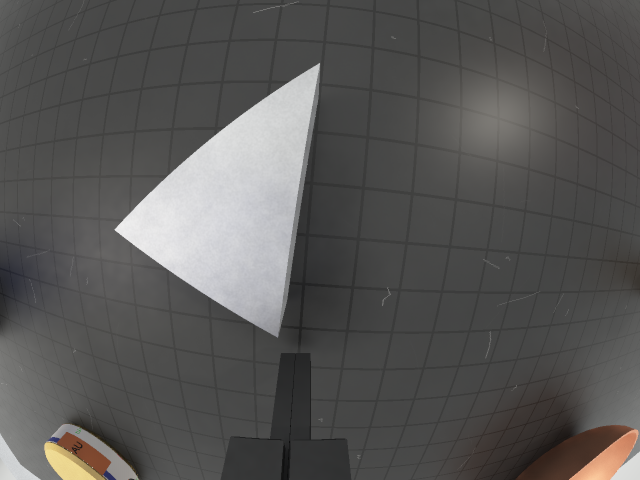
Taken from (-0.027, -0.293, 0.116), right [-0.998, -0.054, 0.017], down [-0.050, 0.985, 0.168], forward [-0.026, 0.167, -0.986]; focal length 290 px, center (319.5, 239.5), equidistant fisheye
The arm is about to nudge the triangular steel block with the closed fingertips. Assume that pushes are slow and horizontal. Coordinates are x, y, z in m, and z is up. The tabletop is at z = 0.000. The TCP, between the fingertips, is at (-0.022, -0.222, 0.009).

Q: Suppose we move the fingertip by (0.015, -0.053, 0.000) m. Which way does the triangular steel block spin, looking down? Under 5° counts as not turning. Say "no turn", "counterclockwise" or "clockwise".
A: counterclockwise

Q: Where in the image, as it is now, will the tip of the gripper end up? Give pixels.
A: (262, 236)
